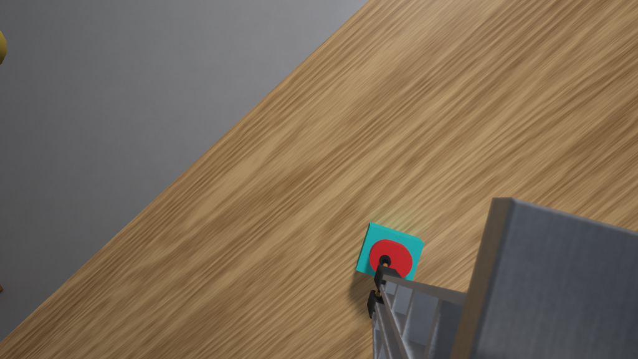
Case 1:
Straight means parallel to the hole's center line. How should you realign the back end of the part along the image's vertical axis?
Tilt it up
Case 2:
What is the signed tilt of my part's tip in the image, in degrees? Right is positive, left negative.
8°
